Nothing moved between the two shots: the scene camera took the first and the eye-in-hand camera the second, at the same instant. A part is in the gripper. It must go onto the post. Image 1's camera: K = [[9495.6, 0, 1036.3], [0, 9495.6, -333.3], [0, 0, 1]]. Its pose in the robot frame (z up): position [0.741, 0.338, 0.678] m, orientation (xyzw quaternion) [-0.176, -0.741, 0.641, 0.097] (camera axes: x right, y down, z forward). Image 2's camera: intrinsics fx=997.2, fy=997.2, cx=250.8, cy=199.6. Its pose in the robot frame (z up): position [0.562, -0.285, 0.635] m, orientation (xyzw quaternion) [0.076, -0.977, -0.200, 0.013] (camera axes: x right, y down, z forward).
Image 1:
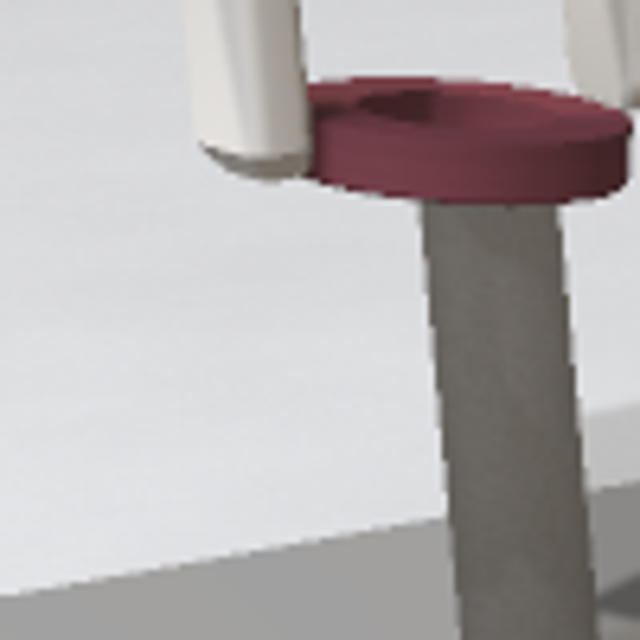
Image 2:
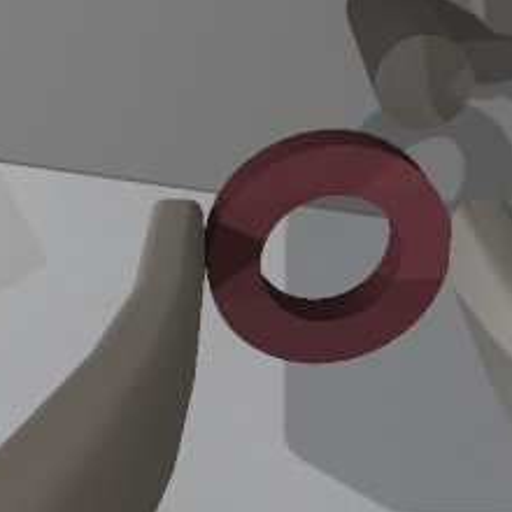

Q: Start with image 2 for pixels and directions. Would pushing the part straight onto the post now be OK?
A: No. Swing the part's back end 8° to the left and 6° nearer to the camera, pivoting on its leading end. Shift the part 13.7 mm to the right and 10.4 mm nearer to the camera. Then push it straight on.
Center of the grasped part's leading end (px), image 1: (452, 172)
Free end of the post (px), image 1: (488, 195)
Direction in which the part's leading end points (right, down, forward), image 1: [-0.08, 0.99, 0.12]
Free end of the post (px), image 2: (423, 83)
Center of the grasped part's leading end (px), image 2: (322, 239)
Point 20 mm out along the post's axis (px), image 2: (463, 156)
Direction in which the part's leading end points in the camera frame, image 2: [-0.15, -0.44, 0.89]
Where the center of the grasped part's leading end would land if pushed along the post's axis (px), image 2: (318, 216)
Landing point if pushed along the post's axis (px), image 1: (459, 252)
